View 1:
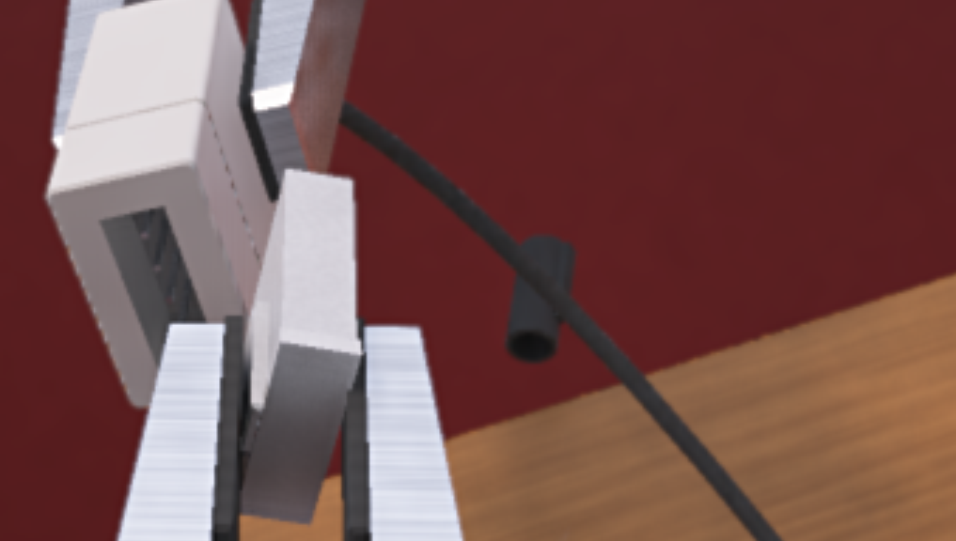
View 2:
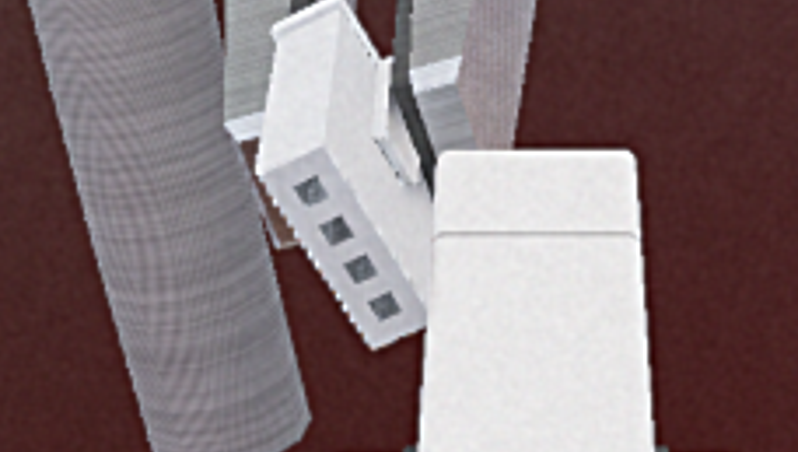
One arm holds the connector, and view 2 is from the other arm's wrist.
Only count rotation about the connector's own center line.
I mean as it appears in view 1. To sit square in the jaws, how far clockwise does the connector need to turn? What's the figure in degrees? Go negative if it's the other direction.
-11

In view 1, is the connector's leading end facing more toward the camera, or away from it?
away
